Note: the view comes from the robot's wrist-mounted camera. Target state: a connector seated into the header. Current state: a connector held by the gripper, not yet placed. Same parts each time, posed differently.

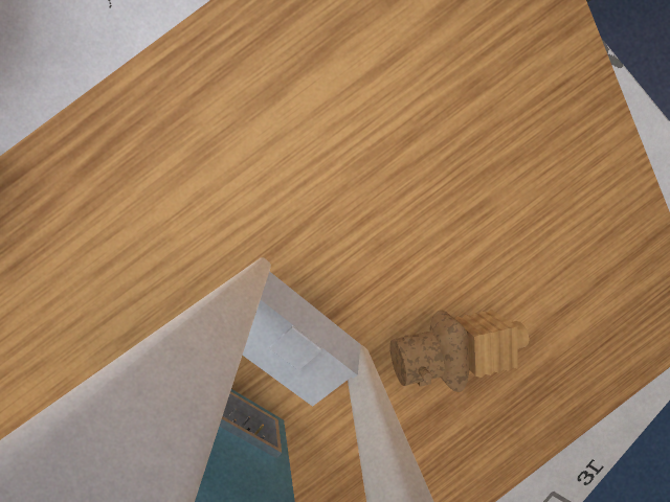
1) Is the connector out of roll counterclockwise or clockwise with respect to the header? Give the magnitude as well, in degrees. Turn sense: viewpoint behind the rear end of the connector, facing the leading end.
Clockwise, 6°
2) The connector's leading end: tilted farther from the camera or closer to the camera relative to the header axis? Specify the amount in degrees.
Farther, 20°
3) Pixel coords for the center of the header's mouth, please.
(231, 406)

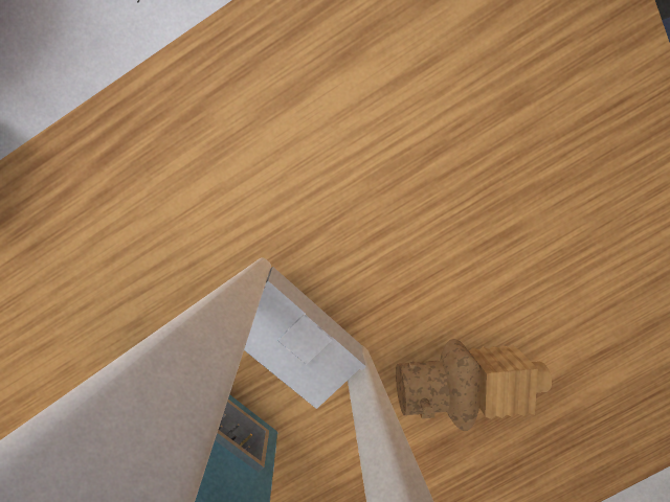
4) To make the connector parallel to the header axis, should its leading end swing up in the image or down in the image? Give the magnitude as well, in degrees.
0°
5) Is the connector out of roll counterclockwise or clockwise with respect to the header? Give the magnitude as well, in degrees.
0°
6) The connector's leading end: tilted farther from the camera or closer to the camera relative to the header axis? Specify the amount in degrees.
0°
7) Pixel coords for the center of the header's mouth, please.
(219, 412)

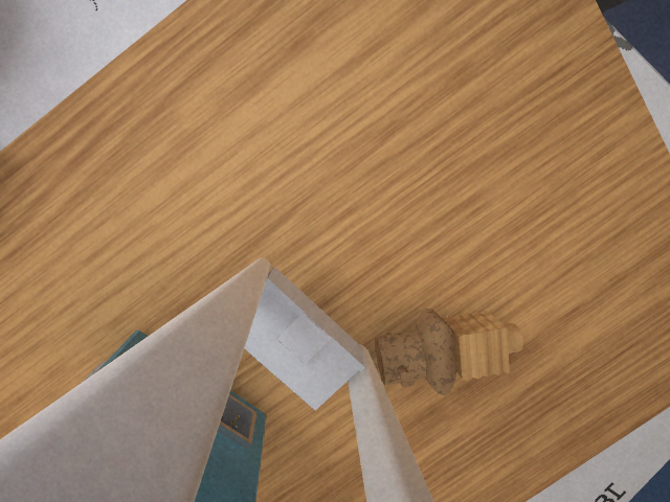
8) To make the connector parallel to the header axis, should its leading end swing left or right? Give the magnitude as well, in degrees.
Right, 5°
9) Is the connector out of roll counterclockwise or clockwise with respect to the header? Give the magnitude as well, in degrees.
Clockwise, 4°
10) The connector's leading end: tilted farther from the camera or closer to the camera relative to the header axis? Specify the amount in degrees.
Farther, 1°
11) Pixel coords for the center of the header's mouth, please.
(204, 395)

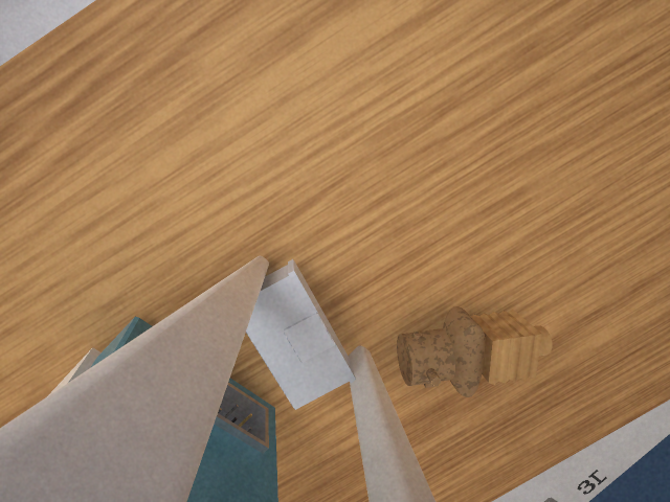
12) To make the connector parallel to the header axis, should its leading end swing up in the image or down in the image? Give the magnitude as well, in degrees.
Down, 17°
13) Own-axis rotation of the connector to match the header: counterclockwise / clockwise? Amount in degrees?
Counterclockwise, 8°
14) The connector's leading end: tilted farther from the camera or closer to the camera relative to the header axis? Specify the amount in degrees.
Closer, 9°
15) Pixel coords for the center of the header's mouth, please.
(217, 394)

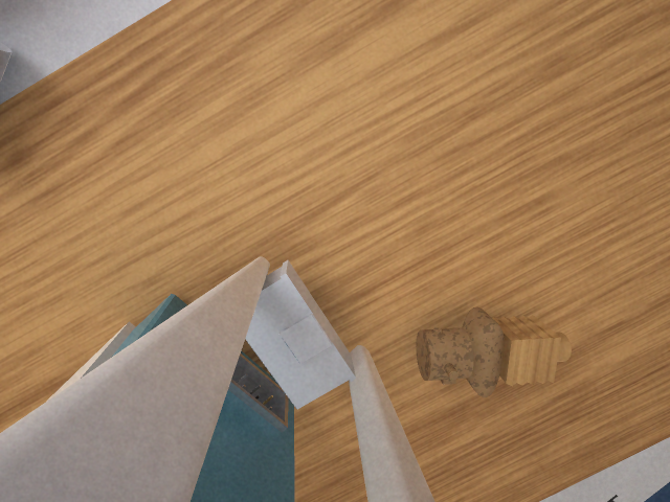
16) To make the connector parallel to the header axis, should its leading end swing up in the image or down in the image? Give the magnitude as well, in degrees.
Down, 11°
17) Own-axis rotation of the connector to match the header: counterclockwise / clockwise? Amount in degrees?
Counterclockwise, 3°
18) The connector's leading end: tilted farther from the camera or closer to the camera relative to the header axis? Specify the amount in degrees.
Closer, 4°
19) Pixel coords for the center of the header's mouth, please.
(242, 371)

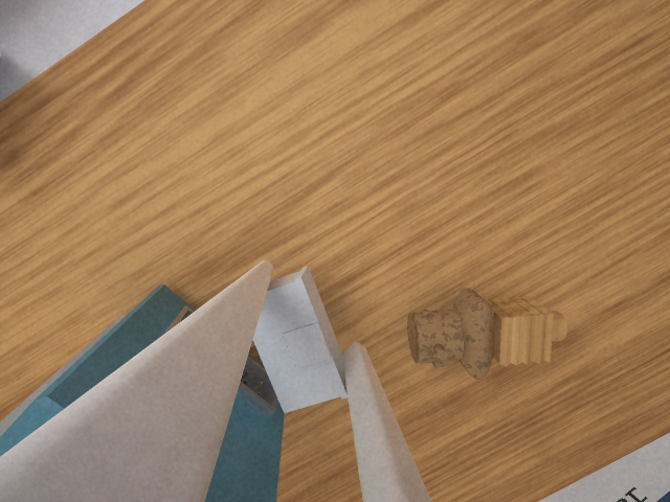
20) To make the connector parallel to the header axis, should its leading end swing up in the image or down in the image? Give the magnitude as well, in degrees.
Down, 26°
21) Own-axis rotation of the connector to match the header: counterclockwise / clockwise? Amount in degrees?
Counterclockwise, 7°
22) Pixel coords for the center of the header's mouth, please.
(229, 357)

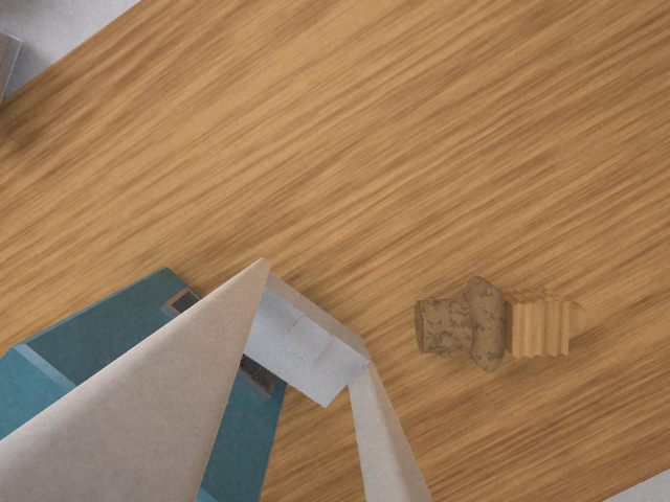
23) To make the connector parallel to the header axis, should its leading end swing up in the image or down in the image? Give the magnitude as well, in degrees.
Up, 6°
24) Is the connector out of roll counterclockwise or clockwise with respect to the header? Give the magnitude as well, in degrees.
Counterclockwise, 5°
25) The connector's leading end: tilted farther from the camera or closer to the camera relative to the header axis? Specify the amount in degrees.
Farther, 1°
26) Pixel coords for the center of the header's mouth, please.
(227, 338)

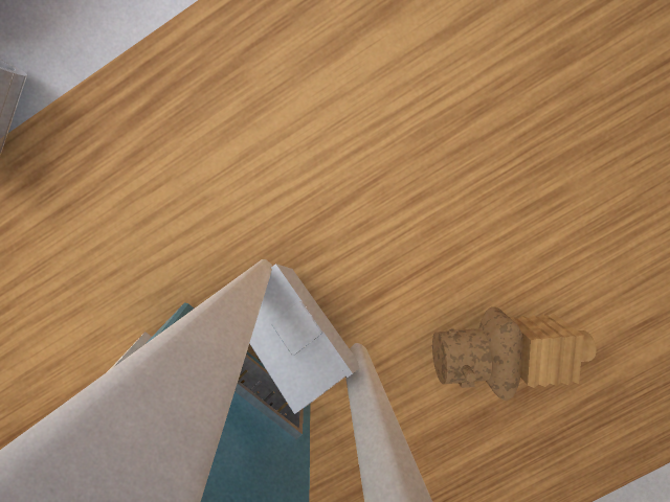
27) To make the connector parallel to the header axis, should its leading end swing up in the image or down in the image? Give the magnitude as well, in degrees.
Down, 6°
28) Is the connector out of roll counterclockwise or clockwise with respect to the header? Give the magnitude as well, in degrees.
Clockwise, 29°
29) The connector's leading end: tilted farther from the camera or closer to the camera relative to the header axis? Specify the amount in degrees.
Closer, 3°
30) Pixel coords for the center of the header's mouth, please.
(255, 378)
